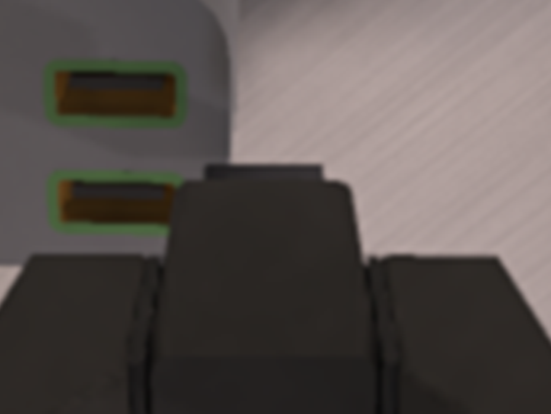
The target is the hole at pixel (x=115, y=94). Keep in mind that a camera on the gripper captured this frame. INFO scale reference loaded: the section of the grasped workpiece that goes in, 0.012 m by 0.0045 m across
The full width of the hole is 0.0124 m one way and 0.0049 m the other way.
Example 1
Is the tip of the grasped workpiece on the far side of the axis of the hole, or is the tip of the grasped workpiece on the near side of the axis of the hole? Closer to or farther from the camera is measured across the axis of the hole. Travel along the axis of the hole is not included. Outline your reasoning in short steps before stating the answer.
Tip at (263, 184), hole at (115, 94)
Gap along the axis ≈ 5.4 mm
Pushed straight in, it lands at (264, 165)
Its miss has a component of 46.4 px to the far side
Scale that way ≈ 9.11 px/mm
Offset = 46.4 / 9.11 = 5.1 mm
=> Far side
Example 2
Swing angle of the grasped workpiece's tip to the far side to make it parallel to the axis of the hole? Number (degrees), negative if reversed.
-3
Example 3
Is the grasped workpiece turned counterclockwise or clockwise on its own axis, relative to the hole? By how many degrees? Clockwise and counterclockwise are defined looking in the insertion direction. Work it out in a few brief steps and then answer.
Across its tip, its midline runs from (204, 184) to (323, 184)
Matched to the hole, that would run from (204, 183) to (323, 185)
So it's rolled about 1° counterclockwise
=> 1° counterclockwise
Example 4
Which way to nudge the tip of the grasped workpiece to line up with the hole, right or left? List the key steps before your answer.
Tip at (263, 184), hole at (115, 94)
Gap along the axis ≈ 5.4 mm
Pushed straight in, it lands at (264, 165)
Its miss has a component of 158.6 px right
Scale that way ≈ 9.65 px/mm
Offset = 158.6 / 9.65 = 16.4 mm
=> Left
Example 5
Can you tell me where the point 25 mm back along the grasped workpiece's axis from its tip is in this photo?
(263, 277)
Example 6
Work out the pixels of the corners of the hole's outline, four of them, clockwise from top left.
(54, 69), (175, 72), (175, 118), (55, 115)
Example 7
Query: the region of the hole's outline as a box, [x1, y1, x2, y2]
[54, 69, 175, 118]
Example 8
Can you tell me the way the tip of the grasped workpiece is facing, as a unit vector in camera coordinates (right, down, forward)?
[0.02, -0.32, 0.95]
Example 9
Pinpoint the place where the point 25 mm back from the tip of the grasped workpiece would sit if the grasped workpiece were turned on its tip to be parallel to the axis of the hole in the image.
(260, 289)
